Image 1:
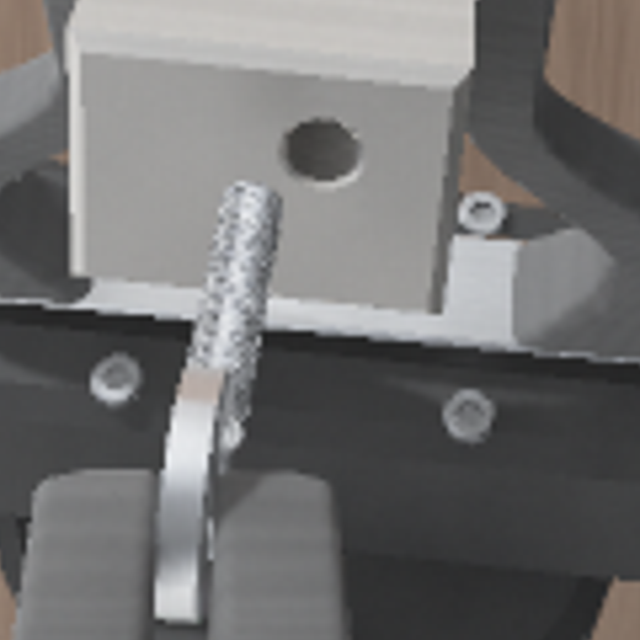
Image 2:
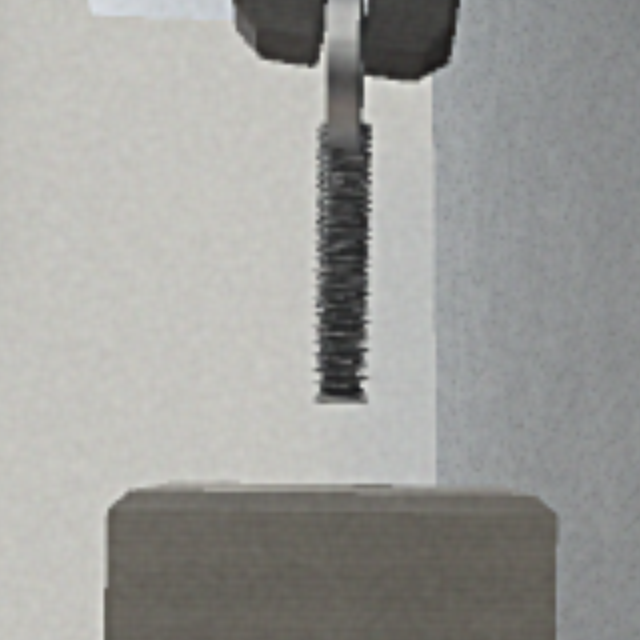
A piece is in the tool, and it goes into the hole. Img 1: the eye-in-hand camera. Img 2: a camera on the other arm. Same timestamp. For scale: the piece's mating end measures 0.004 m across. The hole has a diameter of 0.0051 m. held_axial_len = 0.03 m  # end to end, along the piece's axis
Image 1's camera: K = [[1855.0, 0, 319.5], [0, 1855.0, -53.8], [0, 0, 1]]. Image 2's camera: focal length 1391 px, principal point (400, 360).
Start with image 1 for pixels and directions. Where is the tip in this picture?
(252, 204)
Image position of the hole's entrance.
(321, 154)
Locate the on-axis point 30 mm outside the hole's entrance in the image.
(267, 512)
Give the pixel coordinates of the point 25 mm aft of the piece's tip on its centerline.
(192, 514)
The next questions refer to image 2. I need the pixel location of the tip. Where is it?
(340, 402)
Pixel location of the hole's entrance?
(395, 487)
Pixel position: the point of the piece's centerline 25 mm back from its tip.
(346, 42)
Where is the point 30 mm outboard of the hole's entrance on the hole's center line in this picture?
(401, 53)
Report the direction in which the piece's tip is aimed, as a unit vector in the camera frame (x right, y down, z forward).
[-0.01, 1.00, -0.06]
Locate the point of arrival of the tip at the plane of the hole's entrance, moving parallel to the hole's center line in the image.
(339, 486)
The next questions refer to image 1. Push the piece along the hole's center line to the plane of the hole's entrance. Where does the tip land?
(263, 148)
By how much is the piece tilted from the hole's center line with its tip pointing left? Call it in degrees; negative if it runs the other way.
0
